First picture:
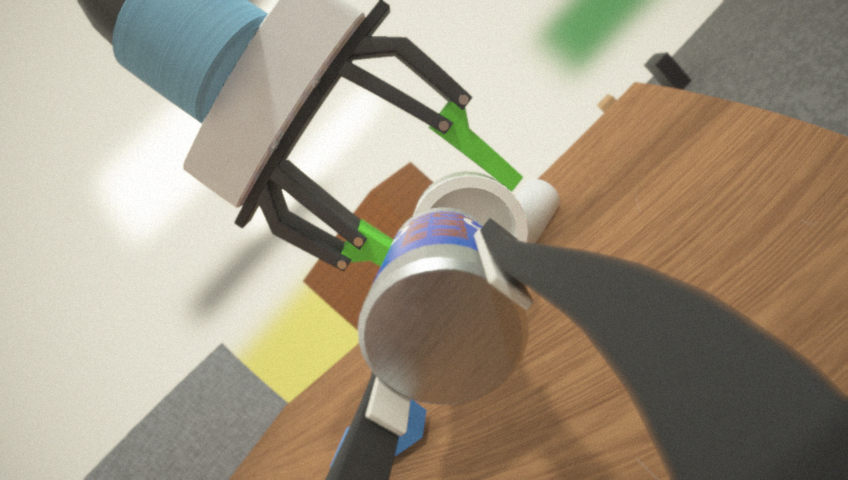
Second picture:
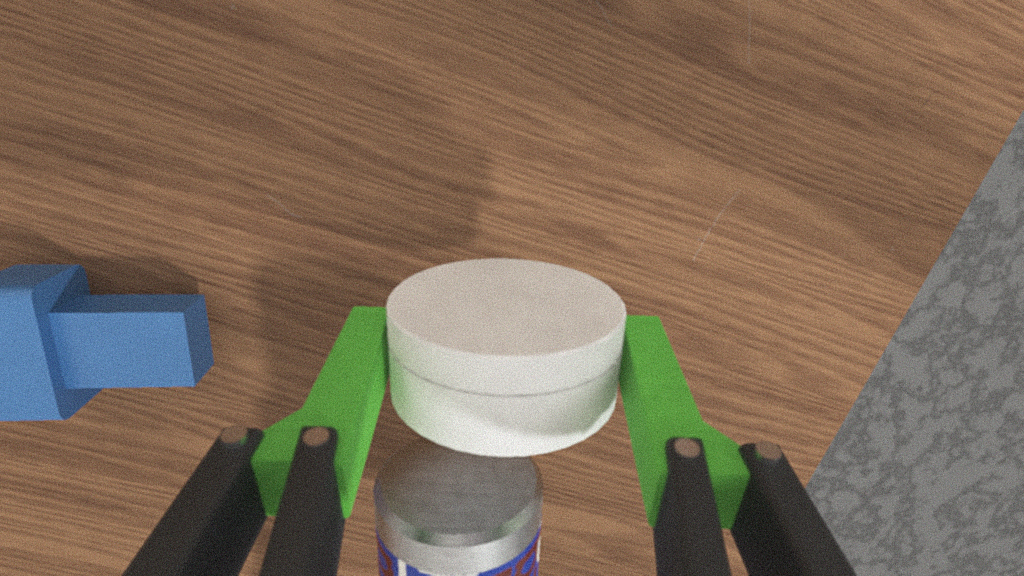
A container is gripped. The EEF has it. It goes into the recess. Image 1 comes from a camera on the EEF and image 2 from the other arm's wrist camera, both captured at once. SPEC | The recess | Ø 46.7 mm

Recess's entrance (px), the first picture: (469, 235)
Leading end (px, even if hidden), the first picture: (443, 257)
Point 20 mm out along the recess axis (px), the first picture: (473, 246)
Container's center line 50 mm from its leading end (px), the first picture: (443, 308)
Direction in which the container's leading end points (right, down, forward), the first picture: [0.05, -0.23, 0.97]
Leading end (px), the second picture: (459, 476)
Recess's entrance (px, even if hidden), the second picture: (503, 385)
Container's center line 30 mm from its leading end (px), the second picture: (459, 560)
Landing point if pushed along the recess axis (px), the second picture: (459, 401)
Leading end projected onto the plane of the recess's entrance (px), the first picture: (443, 243)
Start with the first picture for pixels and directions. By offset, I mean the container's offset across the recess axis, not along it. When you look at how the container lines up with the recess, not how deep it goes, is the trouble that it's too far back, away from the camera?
Yes
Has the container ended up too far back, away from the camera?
Yes
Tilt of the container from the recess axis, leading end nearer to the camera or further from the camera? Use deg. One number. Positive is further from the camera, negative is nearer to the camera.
0
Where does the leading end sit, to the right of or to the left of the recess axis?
Left
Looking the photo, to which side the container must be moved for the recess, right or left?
Right
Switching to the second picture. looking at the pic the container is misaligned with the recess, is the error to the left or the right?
to the left
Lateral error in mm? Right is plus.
-11.3 mm
